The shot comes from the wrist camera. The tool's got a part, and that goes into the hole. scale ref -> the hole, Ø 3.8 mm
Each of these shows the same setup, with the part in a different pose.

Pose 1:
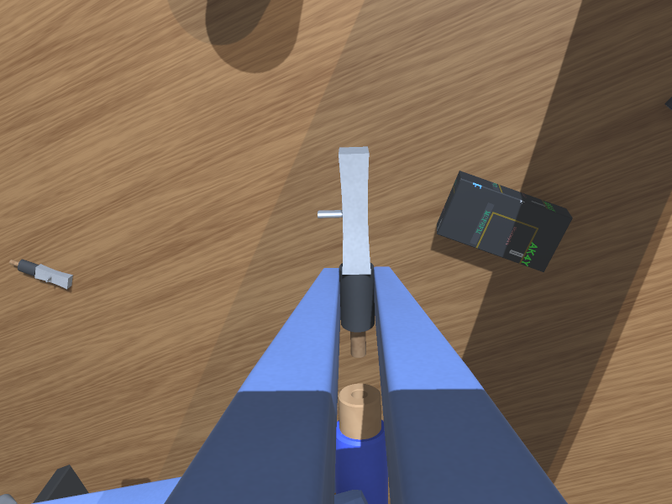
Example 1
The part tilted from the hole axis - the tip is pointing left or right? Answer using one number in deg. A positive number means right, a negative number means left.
0.0

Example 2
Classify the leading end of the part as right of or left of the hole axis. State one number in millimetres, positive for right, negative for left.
0

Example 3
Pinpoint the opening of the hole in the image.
(359, 393)

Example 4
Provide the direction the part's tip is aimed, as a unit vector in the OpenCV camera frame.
[0.03, 0.95, 0.31]

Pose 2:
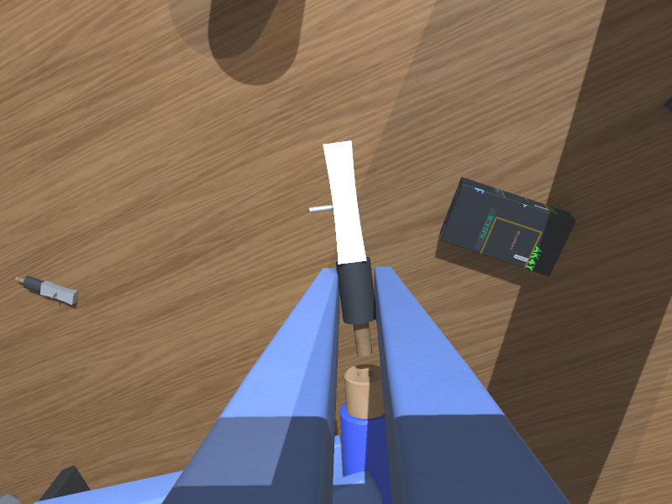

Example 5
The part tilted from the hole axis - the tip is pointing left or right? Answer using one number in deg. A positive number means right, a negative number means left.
4.6

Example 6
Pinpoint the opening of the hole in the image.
(365, 373)

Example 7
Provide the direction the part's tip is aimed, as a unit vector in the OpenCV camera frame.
[0.13, 0.99, 0.10]
